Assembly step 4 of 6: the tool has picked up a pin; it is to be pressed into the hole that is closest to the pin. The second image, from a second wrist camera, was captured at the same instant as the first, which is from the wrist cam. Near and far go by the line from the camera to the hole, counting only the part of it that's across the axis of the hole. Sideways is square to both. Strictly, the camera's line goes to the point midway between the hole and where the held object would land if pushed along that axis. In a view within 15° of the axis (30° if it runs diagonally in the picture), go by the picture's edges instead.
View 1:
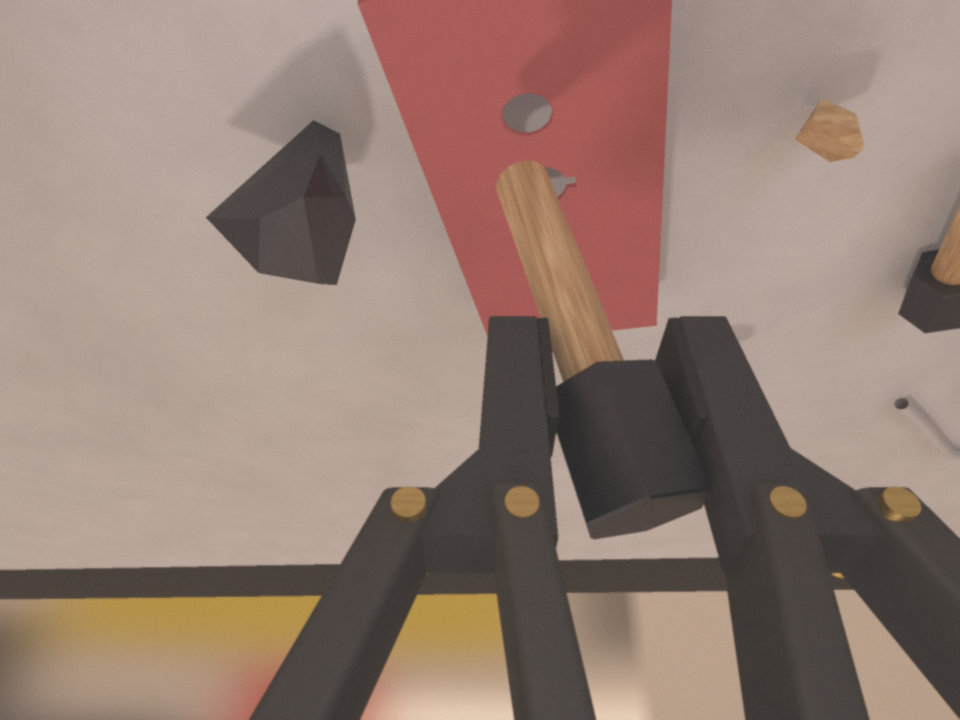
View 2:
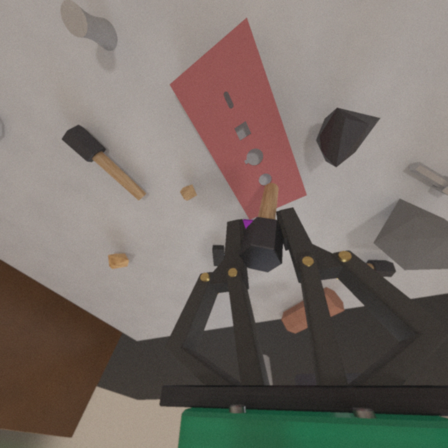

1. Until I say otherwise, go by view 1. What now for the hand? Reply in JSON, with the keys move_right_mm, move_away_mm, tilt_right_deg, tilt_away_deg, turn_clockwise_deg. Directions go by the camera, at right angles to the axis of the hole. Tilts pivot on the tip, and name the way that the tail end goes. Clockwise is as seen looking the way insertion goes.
{"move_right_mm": 1.9, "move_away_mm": 0.3, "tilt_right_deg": -14, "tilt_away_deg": -1, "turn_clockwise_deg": 0}
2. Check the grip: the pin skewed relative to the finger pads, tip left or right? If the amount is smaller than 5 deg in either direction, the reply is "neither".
Left
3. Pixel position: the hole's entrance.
(527, 116)
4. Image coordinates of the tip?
(521, 181)
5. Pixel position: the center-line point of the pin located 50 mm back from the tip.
(595, 376)
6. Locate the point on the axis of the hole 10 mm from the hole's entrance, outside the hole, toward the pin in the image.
(528, 145)
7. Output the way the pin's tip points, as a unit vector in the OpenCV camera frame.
[-0.22, -0.84, 0.49]
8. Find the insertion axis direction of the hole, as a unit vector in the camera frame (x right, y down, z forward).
[0.01, -0.87, 0.50]
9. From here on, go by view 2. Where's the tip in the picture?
(271, 189)
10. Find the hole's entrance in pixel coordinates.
(265, 179)
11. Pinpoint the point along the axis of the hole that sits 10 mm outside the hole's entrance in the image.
(266, 184)
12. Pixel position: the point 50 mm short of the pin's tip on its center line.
(265, 227)
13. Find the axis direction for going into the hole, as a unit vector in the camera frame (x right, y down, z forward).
[0.05, -0.59, 0.80]
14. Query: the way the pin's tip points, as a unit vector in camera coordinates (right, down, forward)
[0.27, -0.63, 0.72]
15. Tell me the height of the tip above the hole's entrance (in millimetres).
21.6 mm
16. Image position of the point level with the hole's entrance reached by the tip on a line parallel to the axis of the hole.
(267, 179)
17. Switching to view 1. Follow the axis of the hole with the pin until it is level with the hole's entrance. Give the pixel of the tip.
(519, 115)
